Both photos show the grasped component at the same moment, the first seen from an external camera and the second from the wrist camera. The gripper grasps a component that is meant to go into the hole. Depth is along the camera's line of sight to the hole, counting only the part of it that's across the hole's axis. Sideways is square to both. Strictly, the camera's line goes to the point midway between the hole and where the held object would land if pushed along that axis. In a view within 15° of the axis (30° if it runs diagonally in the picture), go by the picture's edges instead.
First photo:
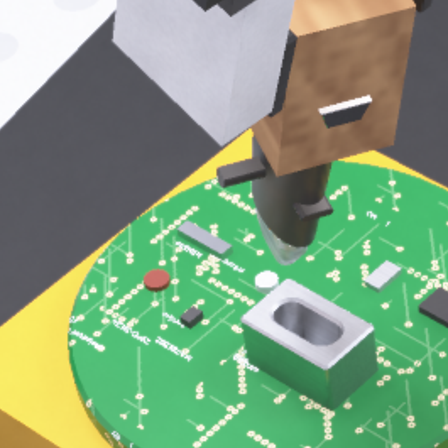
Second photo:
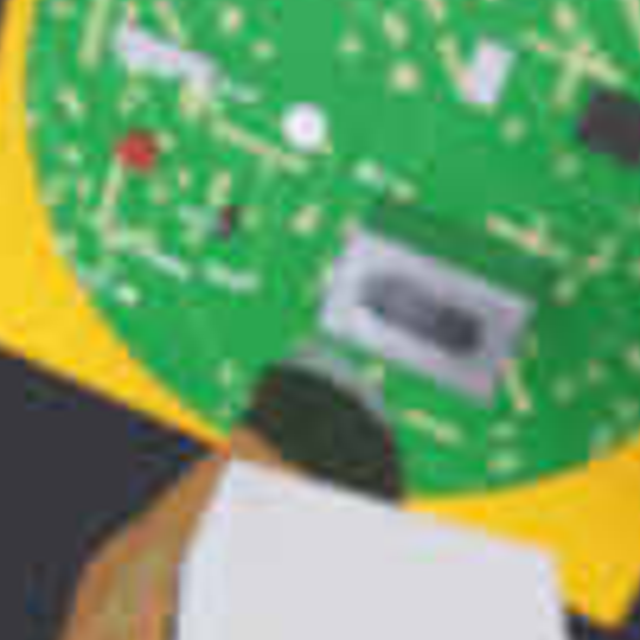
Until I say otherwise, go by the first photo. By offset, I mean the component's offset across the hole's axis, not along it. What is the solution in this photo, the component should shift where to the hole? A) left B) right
B
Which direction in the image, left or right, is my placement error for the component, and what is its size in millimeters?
Left, 2 mm
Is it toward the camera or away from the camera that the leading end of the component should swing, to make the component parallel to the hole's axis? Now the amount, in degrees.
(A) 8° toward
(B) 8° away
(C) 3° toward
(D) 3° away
A
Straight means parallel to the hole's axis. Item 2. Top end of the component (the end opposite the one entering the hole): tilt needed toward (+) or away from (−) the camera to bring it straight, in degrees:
-8°
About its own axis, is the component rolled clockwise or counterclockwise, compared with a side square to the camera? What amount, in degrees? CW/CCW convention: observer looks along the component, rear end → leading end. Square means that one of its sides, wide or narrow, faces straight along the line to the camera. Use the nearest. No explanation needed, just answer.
Counterclockwise, 28°
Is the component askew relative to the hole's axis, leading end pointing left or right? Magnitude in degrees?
Left, 10°
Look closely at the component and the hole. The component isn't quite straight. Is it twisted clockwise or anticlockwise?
clockwise
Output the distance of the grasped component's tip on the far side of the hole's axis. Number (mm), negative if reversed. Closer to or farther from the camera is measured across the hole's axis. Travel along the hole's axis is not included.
+2
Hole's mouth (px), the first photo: (306, 321)
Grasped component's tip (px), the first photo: (279, 245)
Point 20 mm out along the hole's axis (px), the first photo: (292, 223)
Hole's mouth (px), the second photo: (420, 318)
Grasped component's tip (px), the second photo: (340, 374)
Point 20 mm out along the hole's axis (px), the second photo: (355, 424)
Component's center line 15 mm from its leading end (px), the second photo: (323, 471)
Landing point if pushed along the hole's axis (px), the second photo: (386, 304)
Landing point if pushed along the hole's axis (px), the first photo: (289, 312)
